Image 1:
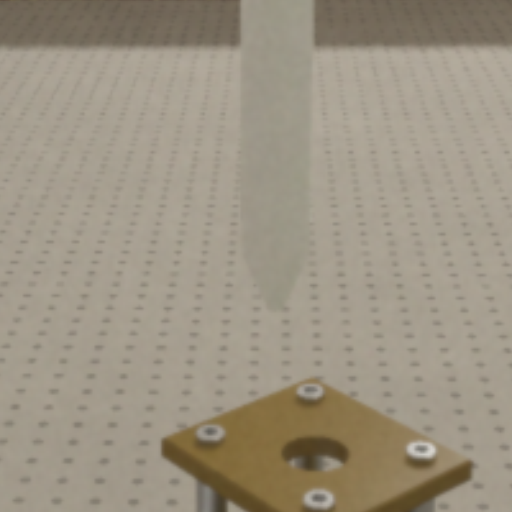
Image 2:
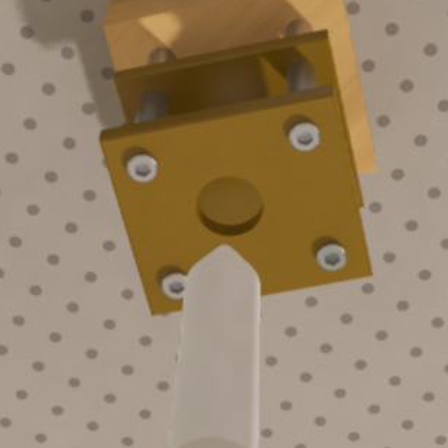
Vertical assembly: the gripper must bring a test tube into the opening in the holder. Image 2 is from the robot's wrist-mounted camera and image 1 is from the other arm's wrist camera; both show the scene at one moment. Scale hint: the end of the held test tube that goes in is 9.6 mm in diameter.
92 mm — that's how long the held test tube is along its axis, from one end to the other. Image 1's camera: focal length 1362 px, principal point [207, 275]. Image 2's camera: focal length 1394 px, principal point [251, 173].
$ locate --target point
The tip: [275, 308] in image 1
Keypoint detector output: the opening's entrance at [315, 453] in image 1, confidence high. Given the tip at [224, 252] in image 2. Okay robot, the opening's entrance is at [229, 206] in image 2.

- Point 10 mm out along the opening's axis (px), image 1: [316, 395]
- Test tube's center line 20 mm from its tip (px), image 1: [276, 175]
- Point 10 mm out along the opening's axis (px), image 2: [227, 239]
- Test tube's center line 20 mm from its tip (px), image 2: [219, 336]
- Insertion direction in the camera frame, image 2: [0.01, -0.46, 0.89]
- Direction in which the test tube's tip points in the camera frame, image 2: [0.01, -0.46, 0.89]
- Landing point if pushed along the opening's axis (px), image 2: [229, 165]
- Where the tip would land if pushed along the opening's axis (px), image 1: [274, 464]
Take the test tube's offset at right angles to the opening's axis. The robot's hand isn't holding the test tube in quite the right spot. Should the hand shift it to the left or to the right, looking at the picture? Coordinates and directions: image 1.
It should shift it to the right.
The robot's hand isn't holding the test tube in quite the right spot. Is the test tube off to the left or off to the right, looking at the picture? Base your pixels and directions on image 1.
It's off to the left.
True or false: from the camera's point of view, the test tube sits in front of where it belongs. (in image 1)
True
